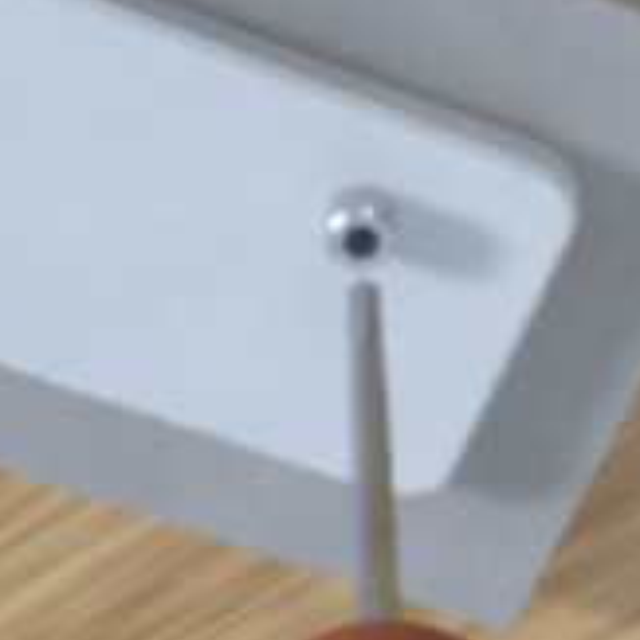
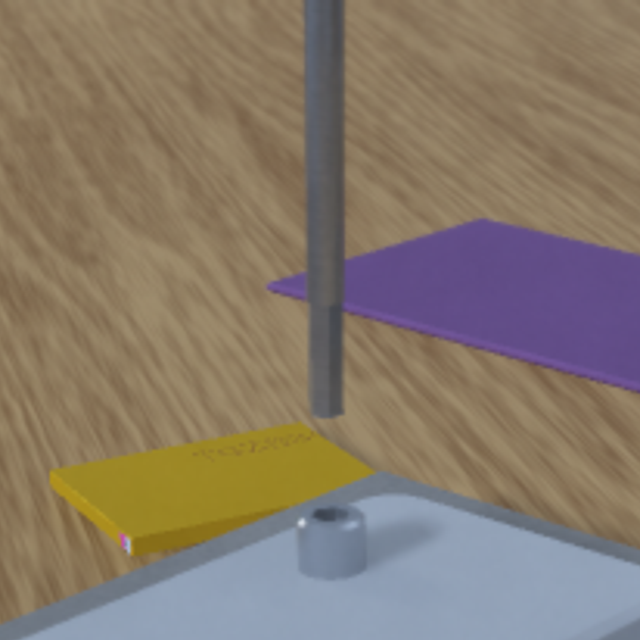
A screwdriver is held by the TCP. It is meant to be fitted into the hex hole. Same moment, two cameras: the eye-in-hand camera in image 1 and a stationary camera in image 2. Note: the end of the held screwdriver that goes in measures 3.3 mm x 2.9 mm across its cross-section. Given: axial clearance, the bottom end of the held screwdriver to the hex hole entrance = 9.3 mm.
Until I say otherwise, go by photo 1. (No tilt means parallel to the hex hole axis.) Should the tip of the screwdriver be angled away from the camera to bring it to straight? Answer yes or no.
yes
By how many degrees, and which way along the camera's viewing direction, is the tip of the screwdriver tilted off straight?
2° toward the camera
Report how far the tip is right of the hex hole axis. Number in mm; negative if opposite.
0.0
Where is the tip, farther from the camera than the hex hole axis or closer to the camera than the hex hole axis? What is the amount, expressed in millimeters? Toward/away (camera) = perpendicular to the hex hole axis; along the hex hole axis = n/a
0.1 mm closer
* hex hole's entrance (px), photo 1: (361, 242)
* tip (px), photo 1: (363, 294)
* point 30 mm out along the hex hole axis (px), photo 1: (366, 423)
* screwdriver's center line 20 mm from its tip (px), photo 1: (369, 423)
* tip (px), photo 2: (326, 413)
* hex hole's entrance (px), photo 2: (330, 514)
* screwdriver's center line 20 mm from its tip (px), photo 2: (324, 180)
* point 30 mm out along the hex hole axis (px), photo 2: (318, 171)
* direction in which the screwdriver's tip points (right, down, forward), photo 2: [-0.02, 0.86, 0.51]
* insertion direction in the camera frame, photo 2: [0.01, 0.86, 0.51]
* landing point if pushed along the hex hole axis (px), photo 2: (329, 514)
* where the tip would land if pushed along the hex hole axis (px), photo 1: (362, 241)
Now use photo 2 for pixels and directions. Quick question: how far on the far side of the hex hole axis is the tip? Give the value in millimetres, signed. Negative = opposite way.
0.1
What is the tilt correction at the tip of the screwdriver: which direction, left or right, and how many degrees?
Right, 2°
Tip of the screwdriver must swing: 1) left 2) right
2
